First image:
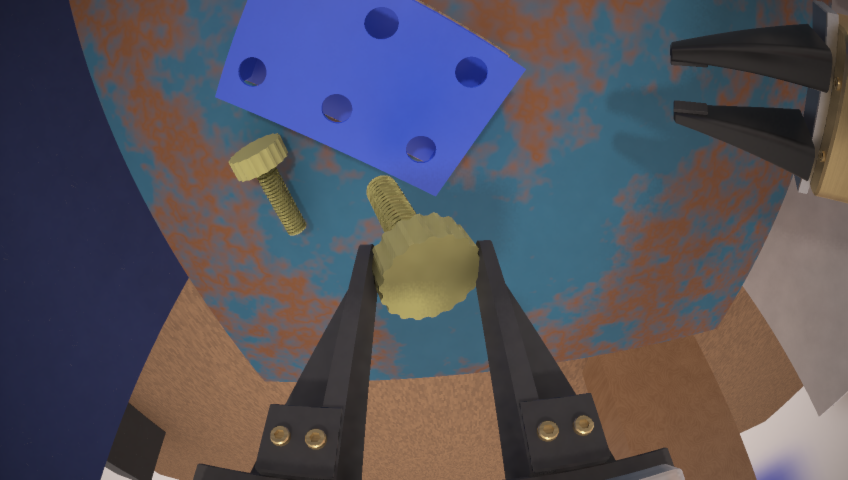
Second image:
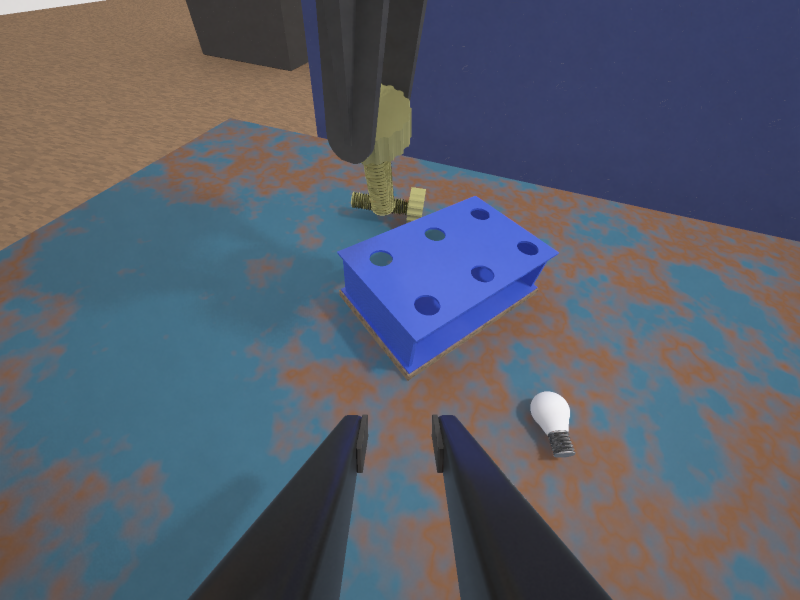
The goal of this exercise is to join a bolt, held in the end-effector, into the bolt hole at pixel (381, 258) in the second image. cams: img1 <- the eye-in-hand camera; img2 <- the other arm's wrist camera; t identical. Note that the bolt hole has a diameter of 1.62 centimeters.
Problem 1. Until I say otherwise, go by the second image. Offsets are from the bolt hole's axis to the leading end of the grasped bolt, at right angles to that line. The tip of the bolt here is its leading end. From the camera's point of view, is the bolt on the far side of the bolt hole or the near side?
The far side
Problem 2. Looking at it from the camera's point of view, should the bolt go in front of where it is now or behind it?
front
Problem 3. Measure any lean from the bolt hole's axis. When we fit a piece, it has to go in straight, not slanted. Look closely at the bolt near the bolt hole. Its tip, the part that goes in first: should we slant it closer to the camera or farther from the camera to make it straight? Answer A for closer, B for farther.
A
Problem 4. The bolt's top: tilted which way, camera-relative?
Toward the camera.
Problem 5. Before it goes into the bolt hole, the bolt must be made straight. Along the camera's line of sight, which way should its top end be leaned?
Away from the camera
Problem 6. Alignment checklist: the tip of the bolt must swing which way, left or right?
left
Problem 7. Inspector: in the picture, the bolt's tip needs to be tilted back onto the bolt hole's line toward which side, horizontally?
Left
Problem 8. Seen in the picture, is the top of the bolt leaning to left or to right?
left
